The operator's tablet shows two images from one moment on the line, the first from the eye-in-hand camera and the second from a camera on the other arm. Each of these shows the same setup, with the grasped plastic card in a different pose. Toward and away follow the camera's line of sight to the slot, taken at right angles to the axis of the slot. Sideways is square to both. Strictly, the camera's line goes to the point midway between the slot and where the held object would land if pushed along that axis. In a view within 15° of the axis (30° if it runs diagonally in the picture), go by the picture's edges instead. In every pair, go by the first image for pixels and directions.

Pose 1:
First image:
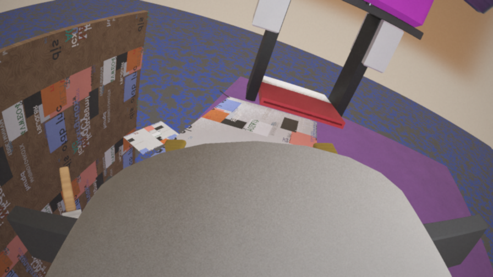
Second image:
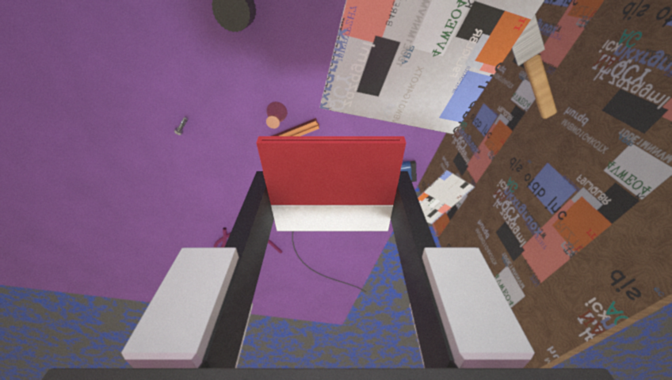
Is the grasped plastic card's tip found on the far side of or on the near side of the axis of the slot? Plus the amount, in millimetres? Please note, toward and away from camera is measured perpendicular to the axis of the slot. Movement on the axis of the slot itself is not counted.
near side, 13.4 mm
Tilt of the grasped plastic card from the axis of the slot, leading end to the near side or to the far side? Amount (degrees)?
far side, 11 deg
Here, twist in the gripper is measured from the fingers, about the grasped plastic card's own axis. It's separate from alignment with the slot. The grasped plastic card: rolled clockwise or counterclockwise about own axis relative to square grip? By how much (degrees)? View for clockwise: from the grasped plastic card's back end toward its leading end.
clockwise, 11 deg
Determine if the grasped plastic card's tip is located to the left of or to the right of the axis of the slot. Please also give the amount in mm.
left, 17.6 mm
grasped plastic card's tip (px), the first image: (272, 109)

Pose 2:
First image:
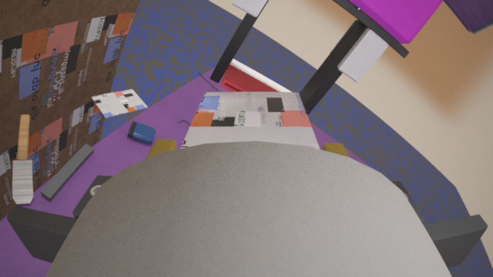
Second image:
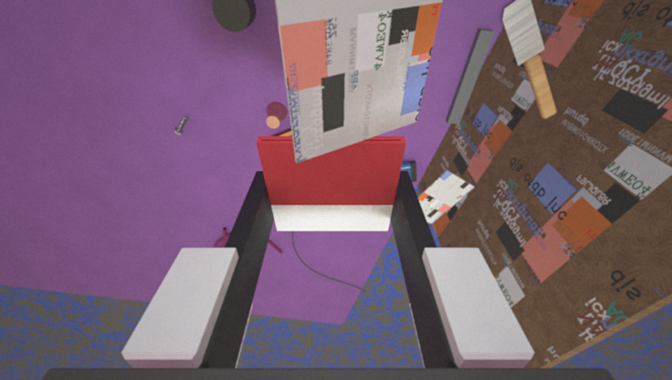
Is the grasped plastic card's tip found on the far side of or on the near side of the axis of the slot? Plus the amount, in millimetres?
near side, 9.5 mm
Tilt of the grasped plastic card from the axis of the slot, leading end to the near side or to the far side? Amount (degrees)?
near side, 1 deg
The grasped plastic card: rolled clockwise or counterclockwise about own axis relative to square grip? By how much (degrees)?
counterclockwise, 2 deg
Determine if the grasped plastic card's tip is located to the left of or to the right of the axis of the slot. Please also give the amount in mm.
left, 7.4 mm
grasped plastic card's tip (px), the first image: (251, 92)

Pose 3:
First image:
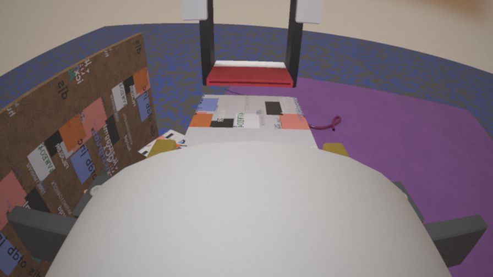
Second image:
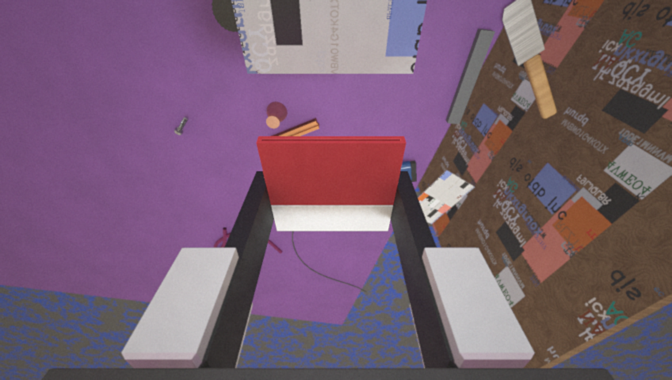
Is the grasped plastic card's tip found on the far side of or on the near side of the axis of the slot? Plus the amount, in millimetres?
0.0 mm
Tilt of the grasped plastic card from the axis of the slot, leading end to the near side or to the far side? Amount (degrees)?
0 deg
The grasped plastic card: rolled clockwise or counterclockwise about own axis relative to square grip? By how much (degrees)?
0 deg
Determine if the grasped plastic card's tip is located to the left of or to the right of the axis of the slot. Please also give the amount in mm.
0.0 mm
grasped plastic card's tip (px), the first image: (249, 96)
